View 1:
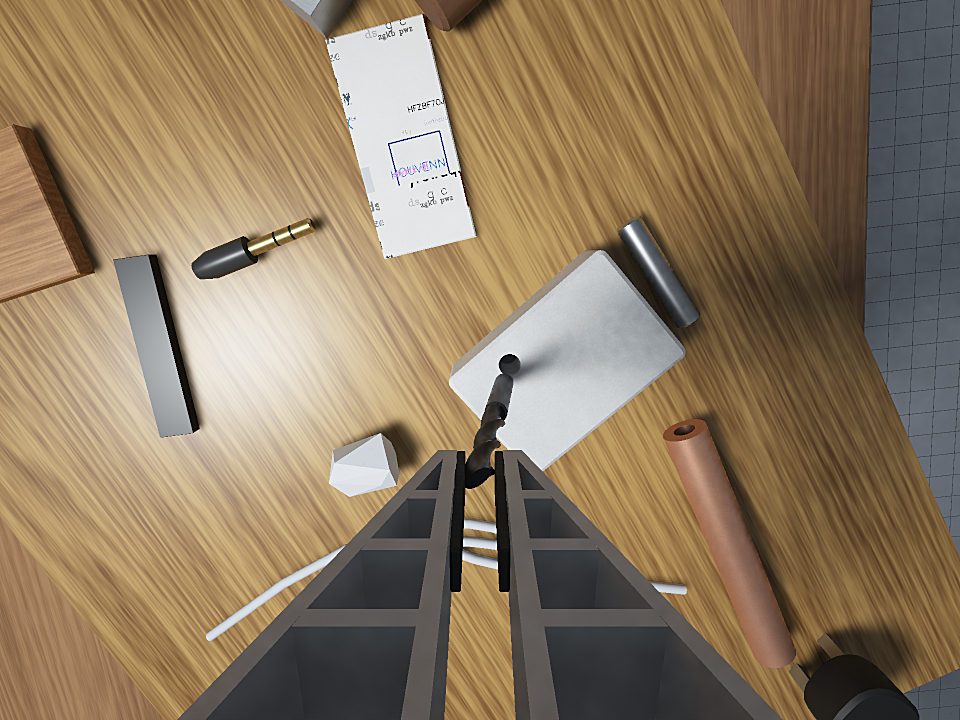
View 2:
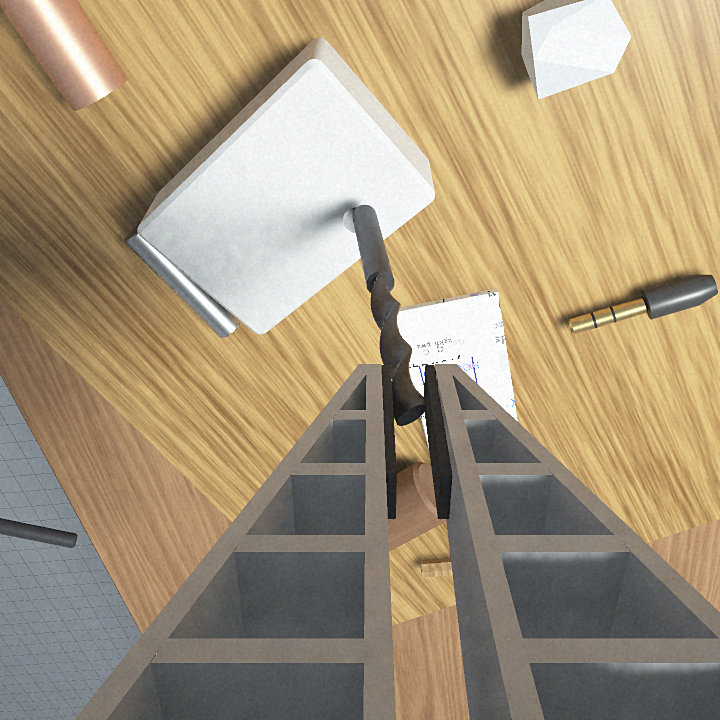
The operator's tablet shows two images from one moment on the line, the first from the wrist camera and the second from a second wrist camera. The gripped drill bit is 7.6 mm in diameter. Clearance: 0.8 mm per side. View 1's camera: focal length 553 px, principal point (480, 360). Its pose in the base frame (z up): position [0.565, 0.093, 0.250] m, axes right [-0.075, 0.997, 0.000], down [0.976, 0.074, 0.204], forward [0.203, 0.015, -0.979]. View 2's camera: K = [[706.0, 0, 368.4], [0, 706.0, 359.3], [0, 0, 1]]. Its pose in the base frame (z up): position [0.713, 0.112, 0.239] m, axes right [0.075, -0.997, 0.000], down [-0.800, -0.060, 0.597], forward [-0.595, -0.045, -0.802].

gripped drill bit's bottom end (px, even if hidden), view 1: (504, 382)
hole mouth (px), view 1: (509, 364)
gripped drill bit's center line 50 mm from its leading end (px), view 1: (493, 420)
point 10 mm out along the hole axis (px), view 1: (511, 370)
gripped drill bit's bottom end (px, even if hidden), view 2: (364, 214)
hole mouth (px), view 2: (356, 220)
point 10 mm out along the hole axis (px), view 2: (356, 234)
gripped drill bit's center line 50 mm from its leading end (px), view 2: (384, 300)
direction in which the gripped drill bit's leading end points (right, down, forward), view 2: [-0.11, -0.60, 0.79]
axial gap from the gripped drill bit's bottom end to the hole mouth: 0.0075 m
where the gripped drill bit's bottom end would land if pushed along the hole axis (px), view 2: (364, 204)
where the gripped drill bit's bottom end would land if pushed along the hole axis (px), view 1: (503, 377)

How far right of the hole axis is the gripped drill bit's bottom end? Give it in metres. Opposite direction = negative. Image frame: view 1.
-0.0025

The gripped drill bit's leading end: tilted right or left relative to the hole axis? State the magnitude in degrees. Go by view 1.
right, 6°

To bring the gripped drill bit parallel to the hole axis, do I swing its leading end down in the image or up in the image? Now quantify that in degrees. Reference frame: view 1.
0°

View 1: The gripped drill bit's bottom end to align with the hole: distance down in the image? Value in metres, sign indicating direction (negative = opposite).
-0.0055

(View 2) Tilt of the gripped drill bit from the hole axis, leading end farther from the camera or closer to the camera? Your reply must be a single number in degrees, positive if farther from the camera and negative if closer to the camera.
0
